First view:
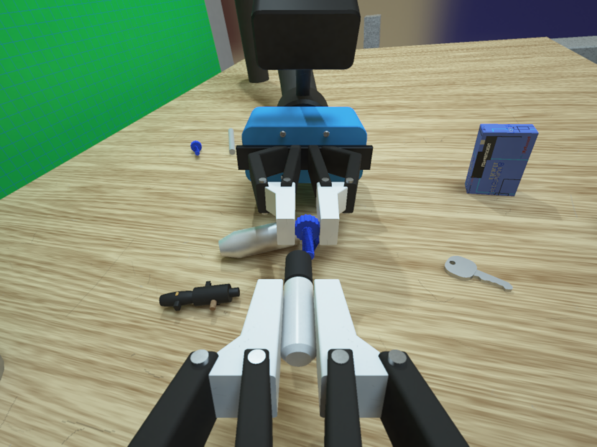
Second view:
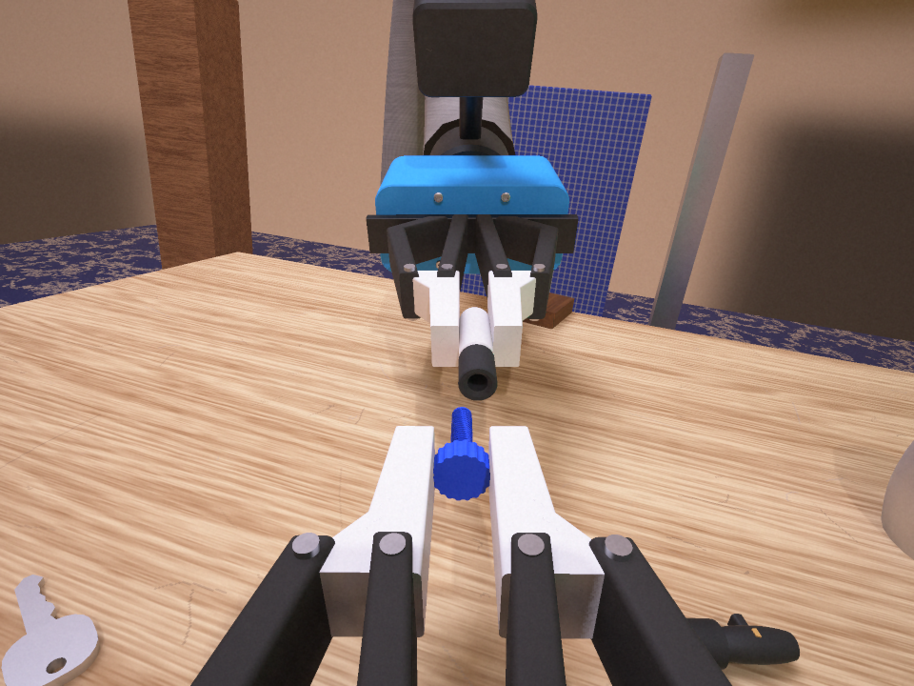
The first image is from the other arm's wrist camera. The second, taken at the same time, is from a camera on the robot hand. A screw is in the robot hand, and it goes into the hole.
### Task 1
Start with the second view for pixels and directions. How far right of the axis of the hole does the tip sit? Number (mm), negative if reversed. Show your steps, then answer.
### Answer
Tip at [461, 414], hole at [477, 384]
Gap along the axis ≈ 8.4 mm
Pushed straight in, it lands at [461, 399]
Its miss has a component of 16.3 px left
Scale that way ≈ 3.27 px/mm
Offset = 16.3 / 3.27 = 5.0 mm
Answer: -5.0

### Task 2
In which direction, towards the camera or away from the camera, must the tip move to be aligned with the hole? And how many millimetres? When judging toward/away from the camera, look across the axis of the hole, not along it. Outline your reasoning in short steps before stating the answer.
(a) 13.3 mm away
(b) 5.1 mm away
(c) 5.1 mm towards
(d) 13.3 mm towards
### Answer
The second view: tip at [461, 414], hole at [477, 384]
The first view: tip at [308, 256], hole at [298, 259]
Let g be the gap along the axis, d the offset away from the second view's camera, and s the offset to the right in the second view
s ≈ -5.0 mm
In the second view it looks 8.5 mm out along the axis: 0.52 g + 0.85 d + 0.03 s = 8.5
In the first view it looks 1.5 mm out along the axis: 0.65 g - 0.76 d + 0.02 s = 1.5
Solving: g = 8.4 mm, d = 5.1 mm
Answer: c
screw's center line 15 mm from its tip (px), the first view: [307, 238]
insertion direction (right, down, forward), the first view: [0.00, 0.56, -0.83]
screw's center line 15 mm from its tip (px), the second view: [461, 447]
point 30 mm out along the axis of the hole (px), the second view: [481, 448]
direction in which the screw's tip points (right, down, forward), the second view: [0.01, -0.44, 0.90]
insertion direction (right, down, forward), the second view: [0.01, -0.44, 0.90]
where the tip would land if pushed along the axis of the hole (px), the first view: [308, 268]
